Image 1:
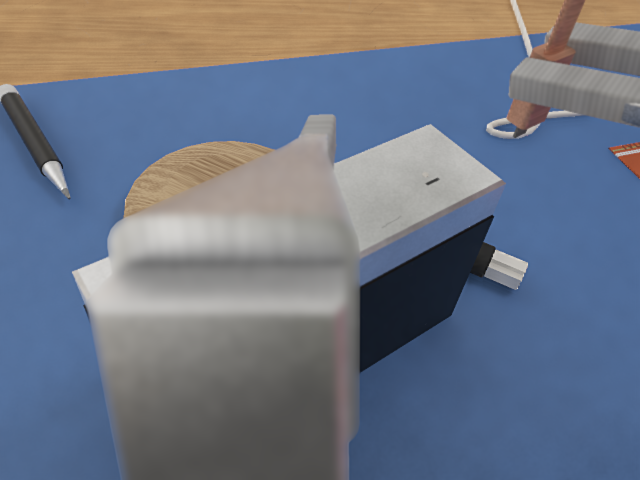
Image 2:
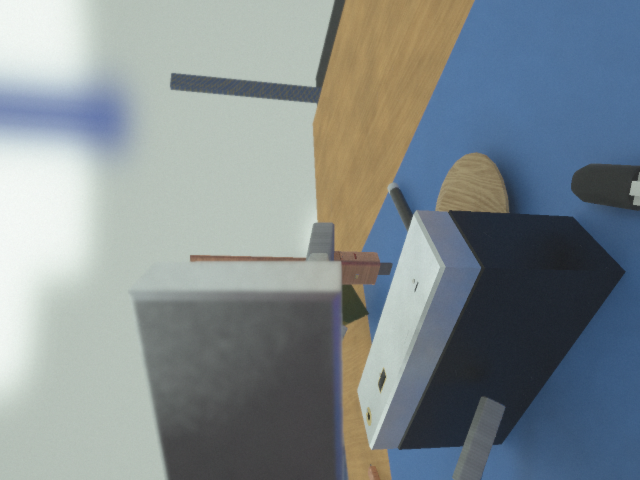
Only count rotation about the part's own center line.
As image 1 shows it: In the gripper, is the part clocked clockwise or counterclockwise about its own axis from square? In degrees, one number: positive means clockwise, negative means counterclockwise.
17
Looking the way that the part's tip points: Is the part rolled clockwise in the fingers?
yes
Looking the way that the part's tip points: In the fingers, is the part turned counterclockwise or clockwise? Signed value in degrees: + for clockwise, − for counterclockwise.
17
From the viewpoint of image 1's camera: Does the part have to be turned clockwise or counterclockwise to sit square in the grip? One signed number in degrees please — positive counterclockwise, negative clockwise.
17
